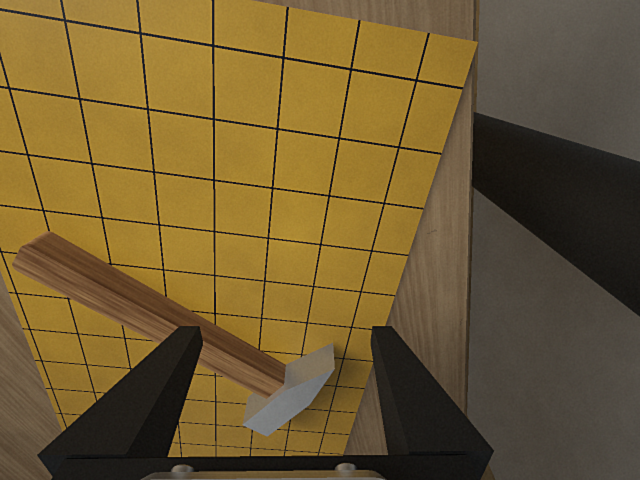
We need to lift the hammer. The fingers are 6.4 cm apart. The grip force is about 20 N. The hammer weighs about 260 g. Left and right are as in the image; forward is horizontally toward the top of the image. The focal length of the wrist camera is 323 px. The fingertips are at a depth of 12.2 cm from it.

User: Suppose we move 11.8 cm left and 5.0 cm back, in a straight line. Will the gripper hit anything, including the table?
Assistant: No

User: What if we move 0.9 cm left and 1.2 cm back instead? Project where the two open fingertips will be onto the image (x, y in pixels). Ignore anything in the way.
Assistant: [184, 357] and [347, 357]

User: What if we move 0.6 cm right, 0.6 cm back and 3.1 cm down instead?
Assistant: [237, 295] and [373, 295]
